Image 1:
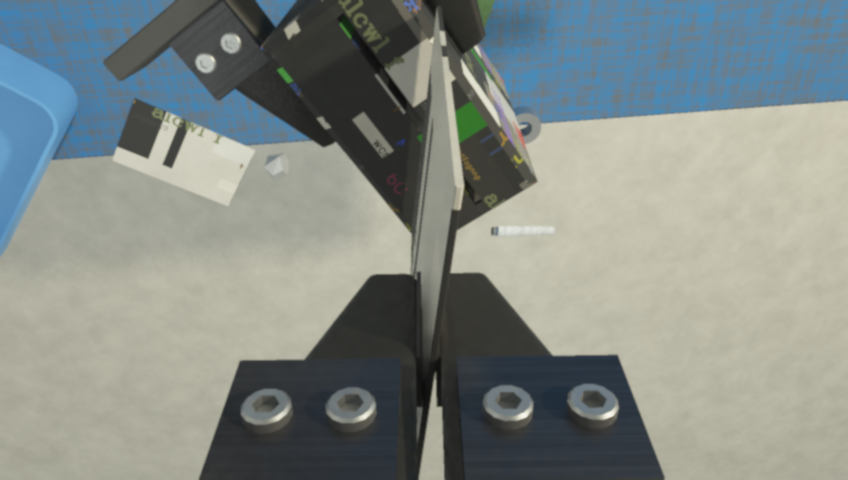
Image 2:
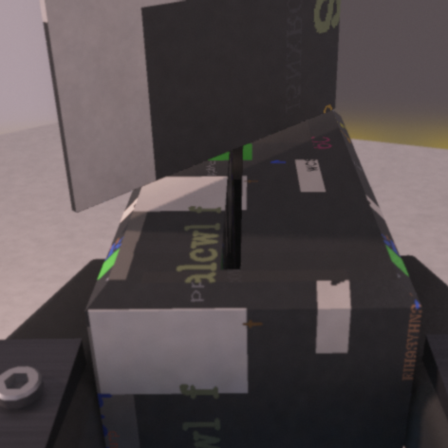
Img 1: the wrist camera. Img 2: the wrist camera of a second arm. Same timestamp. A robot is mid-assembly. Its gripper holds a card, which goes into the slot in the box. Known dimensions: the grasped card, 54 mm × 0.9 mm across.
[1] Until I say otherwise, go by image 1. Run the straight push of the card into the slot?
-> Not yet. Roll the card 41° anticlockwise, as seen from its rear end. Move the card 0.25 cm to the left and 0.17 cm toward the viewer. Then push it straight in.
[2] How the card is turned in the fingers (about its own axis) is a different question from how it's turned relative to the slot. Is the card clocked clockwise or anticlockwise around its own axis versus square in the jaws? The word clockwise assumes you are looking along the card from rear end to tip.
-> Clockwise
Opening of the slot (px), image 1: [414, 116]
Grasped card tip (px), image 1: [425, 126]
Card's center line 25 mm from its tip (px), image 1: [425, 172]
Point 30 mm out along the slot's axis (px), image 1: [413, 171]
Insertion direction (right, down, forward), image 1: [0.00, -0.51, 0.86]
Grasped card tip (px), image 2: [228, 151]
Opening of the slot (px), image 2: [235, 171]
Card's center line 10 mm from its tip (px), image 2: [226, 83]
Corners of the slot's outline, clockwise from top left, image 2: [232, 114], [243, 114], [240, 268], [220, 268]
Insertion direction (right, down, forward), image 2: [0.01, 0.89, 0.46]
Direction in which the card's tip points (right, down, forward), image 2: [0.01, 0.89, 0.46]
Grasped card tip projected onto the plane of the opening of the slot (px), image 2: [228, 163]
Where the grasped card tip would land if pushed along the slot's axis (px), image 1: [425, 123]
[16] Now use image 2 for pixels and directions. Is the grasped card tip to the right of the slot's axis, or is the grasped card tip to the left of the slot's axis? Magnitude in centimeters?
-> 0.09 cm left
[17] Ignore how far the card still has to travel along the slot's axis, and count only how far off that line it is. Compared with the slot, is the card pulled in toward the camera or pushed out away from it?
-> Pushed out
